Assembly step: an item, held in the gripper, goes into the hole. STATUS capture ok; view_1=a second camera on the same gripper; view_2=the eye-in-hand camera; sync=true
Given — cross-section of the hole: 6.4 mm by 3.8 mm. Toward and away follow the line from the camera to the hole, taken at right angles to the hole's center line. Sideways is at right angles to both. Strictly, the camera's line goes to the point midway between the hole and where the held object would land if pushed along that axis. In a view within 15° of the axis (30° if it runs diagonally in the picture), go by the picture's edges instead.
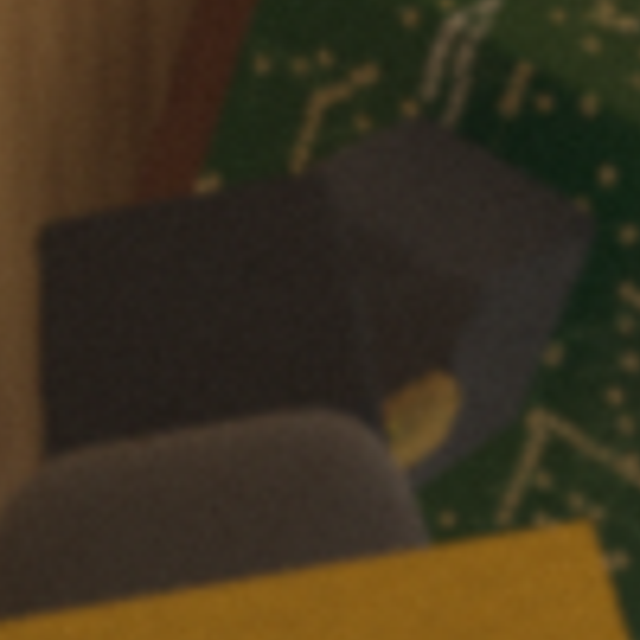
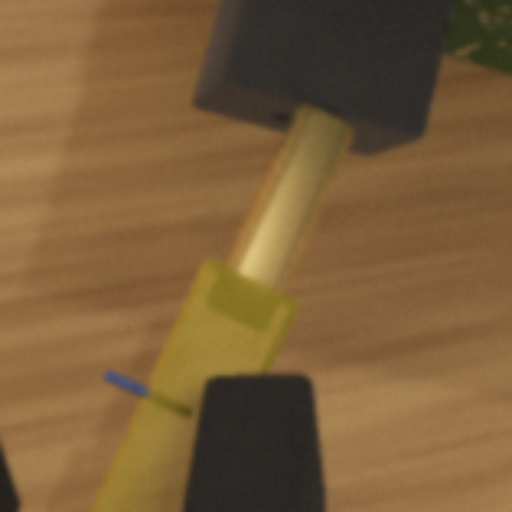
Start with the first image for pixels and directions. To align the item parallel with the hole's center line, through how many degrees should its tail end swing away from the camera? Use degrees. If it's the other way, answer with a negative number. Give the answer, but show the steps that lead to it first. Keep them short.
If it were straight, the item would be seen about 38° from end-on
It's seen about 24° from end-on
Its tail end leans 38 - 24 = 14° closer to the camera, so its tip points farther from the camera
Final answer: 14

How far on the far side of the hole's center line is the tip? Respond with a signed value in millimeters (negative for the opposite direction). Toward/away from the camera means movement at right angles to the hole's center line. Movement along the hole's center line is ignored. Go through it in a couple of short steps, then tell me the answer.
The first image: tip at [431, 411], hole at [339, 344]
The second image: tip at [326, 119], hole at [303, 123]
Let g be the gap along the axis, d the offset away from the first image's camera, and s the offset downward in the first image
s ≈ 7.3 mm
In the first image it looks -3.0 mm out along the axis: 0.62 g + 0.78 d - 0.02 s = -3.0
In the second image it looks -0.8 mm out along the axis: 0.98 g + 0.13 d - 0.14 s = -0.8
Solving: g = 0.8 mm, d = -4.3 mm
Final answer: -4.3

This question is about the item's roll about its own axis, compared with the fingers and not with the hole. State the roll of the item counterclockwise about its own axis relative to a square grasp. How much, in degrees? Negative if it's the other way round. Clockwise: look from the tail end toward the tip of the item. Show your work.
Across its tip, its midline runs from [412, 400] to [451, 421]
Square in the fingers, that would run from [410, 409] to [453, 412]
So it's rolled about 25° clockwise
Final answer: -25
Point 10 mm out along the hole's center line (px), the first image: [261, 393]
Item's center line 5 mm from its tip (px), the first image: [407, 427]
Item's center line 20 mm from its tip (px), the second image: [230, 328]
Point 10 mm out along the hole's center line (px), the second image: [277, 226]
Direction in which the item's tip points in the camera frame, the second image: [0.35, -0.82, 0.46]
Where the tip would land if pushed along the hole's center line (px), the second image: [328, 111]
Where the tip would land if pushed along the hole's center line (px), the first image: [437, 407]
